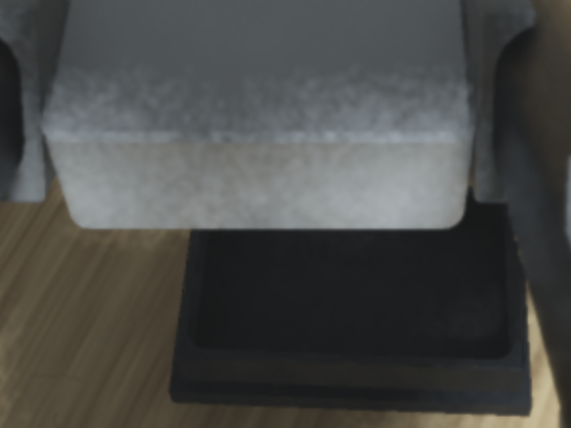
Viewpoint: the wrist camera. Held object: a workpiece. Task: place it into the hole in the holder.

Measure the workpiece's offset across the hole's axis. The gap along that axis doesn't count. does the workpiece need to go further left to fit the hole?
no
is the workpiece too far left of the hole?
yes
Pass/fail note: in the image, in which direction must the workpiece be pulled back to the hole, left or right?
Right
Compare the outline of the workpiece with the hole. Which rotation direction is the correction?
Clockwise
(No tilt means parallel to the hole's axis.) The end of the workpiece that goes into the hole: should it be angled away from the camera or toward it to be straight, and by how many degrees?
Away from the camera, 2.9°
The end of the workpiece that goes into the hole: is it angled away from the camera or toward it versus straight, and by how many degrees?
Toward the camera, 2.9°
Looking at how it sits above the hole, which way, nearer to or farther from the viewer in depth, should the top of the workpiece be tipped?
Toward the viewer
